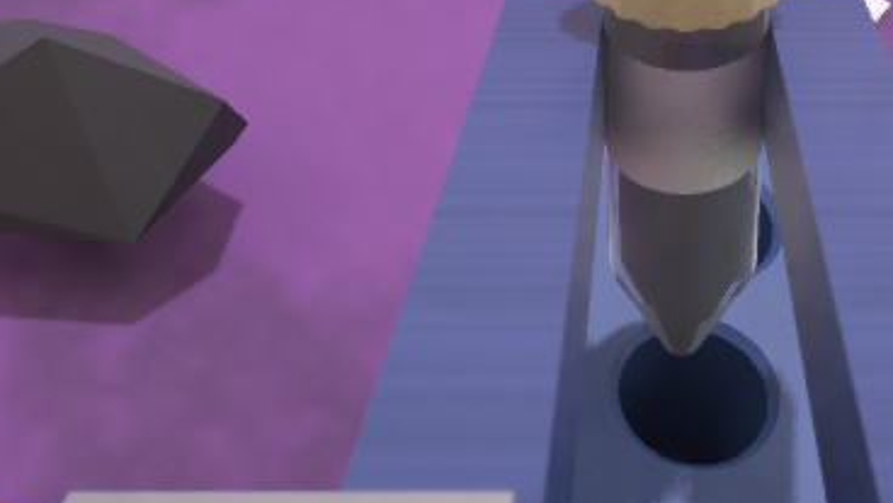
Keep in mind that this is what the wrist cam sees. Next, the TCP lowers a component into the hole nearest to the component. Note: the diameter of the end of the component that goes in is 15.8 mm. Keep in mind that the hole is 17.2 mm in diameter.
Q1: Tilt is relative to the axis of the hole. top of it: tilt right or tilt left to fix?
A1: right
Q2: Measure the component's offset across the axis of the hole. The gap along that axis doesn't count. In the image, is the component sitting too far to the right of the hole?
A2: No
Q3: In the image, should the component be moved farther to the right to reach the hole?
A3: Yes
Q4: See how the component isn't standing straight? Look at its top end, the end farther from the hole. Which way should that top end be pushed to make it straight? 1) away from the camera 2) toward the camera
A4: 2
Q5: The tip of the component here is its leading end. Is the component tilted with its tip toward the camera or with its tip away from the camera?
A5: It's tilted 4° with its tip toward the camera.
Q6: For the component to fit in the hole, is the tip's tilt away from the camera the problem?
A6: No
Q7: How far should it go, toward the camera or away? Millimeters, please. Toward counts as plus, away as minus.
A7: +2.9 mm
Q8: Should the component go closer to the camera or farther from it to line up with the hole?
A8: Closer
